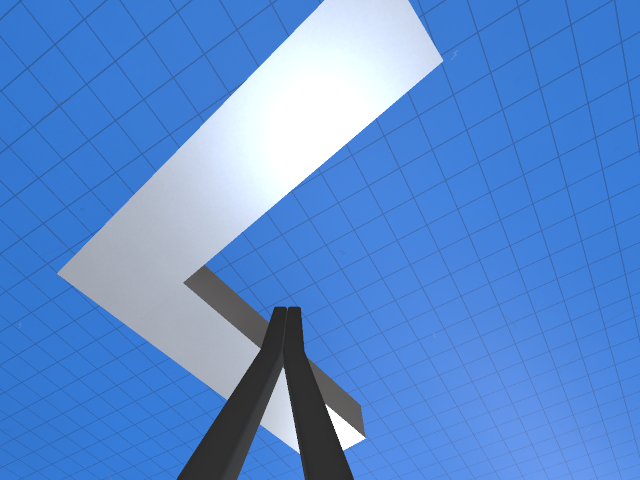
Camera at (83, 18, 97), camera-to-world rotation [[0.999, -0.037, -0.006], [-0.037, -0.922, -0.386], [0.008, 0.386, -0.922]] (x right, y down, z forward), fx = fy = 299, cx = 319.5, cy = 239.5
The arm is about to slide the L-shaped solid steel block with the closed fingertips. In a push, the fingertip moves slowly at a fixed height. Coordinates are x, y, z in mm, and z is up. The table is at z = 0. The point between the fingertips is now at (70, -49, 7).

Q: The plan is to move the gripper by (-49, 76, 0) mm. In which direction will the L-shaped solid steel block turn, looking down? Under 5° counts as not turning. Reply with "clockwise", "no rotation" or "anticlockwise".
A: no rotation
